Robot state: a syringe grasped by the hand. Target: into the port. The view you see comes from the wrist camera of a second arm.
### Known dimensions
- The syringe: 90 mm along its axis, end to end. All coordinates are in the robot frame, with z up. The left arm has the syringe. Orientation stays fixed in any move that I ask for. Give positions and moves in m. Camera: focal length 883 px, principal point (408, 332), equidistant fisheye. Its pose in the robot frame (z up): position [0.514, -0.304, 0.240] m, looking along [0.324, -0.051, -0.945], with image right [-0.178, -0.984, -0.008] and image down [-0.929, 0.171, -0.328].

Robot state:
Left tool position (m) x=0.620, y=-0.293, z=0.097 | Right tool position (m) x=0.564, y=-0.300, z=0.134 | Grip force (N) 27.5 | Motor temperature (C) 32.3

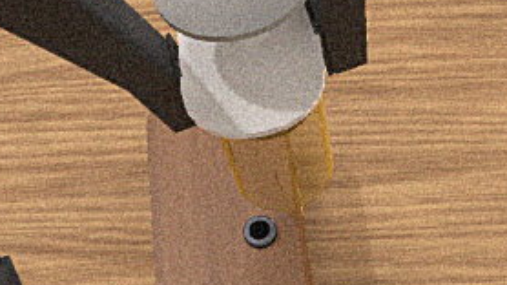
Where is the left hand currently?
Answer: x=0.620, y=-0.293, z=0.097
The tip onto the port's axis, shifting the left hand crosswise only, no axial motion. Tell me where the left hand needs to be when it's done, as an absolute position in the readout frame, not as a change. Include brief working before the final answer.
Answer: Now at x=0.620, y=-0.293, z=0.097
Move by x=-0.003, y=0.010, z=0.000
x: 0.620 - 0.003 = 0.617
y: -0.293 + 0.010 = -0.283
z: 0.097 + 0.000 = 0.097
=> x=0.617, y=-0.283, z=0.097
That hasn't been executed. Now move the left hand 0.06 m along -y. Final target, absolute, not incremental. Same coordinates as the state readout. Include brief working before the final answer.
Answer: Now at x=0.620, y=-0.293, z=0.097
Move by x=0.000, y=-0.060, z=0.000
x: 0.620 + 0.000 = 0.620
y: -0.293 - 0.060 = -0.353
z: 0.097 + 0.000 = 0.097
=> x=0.620, y=-0.353, z=0.097
